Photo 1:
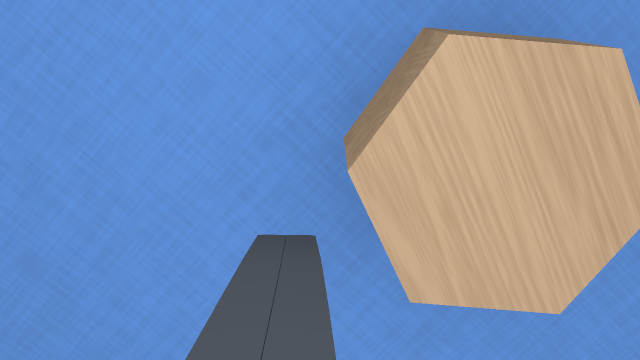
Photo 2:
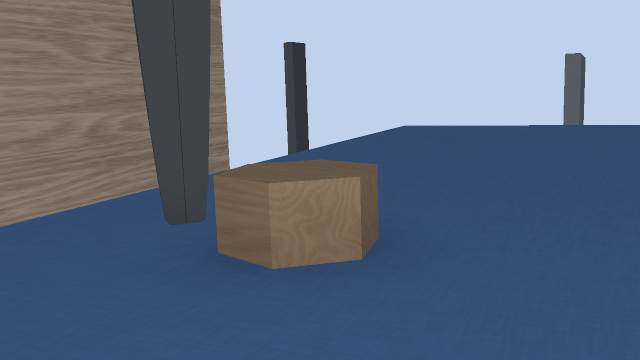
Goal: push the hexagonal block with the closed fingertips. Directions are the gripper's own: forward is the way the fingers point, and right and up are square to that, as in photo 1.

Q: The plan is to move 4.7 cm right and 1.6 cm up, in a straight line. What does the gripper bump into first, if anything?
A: The hexagonal block

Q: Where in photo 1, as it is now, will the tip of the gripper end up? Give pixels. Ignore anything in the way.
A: (477, 183)

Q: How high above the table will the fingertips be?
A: 1.9 cm
